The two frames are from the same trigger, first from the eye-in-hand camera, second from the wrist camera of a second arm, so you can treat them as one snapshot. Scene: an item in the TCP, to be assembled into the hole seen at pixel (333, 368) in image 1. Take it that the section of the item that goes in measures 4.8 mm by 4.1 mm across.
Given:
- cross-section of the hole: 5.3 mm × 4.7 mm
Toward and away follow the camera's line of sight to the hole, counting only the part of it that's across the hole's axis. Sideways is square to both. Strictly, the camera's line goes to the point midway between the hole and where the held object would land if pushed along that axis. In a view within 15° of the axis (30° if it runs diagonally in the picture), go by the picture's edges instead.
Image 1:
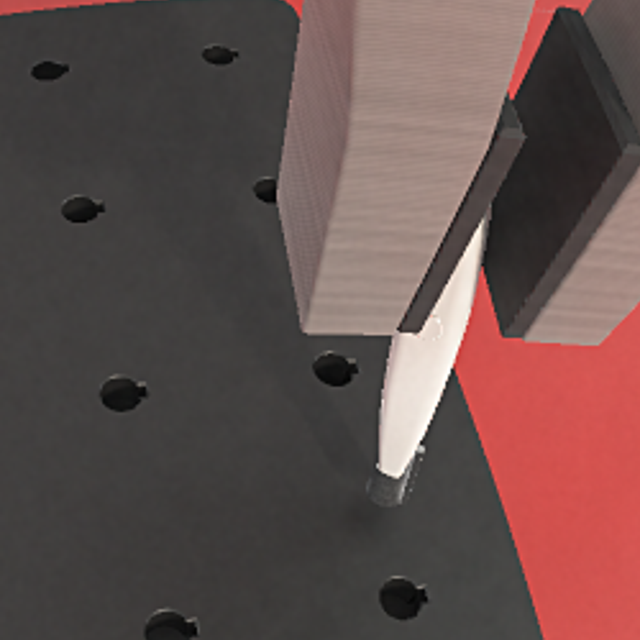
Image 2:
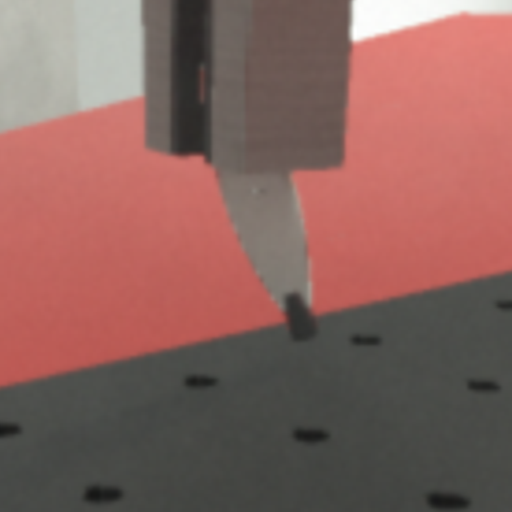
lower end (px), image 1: (384,493)
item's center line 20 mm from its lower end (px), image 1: (427,344)
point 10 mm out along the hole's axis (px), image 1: (350,317)
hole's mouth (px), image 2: (199,381)
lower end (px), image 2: (306,335)
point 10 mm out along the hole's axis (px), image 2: (197,310)
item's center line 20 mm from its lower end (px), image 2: (264,209)
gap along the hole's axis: 2.9 mm
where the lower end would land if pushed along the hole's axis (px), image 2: (306,354)
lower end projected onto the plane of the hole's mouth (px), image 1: (377,506)
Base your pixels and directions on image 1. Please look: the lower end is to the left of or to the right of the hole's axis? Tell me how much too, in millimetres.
right, 10.5 mm
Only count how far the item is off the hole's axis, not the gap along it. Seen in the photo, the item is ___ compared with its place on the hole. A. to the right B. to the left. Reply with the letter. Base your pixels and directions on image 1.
A
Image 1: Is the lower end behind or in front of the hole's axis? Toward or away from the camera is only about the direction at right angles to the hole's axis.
in front
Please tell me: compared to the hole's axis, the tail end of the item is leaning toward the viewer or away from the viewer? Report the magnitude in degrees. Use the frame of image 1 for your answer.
away, 16°
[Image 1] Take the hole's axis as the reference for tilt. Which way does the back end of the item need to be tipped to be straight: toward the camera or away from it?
The back end needs to be tipped toward the camera.
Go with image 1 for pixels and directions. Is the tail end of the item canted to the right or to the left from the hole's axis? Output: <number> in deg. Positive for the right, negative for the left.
-6
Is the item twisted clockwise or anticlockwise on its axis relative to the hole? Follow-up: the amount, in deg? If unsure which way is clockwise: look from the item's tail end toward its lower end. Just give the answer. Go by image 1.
clockwise, 36°
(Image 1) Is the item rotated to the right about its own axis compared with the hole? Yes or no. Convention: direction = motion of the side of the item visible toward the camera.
no
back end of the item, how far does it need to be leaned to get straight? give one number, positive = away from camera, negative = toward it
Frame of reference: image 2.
+6°
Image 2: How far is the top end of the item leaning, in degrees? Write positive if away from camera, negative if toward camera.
-6°
